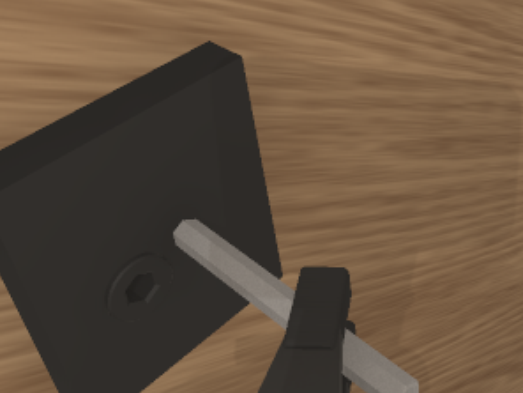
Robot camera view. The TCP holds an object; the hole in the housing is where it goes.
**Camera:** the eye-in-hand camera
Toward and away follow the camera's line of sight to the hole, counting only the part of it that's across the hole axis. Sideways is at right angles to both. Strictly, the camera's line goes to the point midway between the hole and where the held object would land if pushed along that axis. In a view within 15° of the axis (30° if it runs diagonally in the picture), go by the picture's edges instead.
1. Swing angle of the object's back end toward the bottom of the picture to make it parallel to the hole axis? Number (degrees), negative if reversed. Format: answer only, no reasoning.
-3

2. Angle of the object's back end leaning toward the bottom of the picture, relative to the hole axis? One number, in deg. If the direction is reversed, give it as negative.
+3

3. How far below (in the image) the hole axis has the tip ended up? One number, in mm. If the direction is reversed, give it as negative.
-13.5

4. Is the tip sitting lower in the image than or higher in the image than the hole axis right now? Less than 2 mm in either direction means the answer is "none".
higher

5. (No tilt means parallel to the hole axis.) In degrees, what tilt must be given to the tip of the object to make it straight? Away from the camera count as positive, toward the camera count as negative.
-3°

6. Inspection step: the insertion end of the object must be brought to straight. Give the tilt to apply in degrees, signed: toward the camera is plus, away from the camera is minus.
3°
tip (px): (185, 231)
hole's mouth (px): (142, 289)
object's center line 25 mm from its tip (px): (264, 291)
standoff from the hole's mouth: 0.4 mm
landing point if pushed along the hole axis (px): (183, 230)
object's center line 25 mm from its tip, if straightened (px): (272, 288)
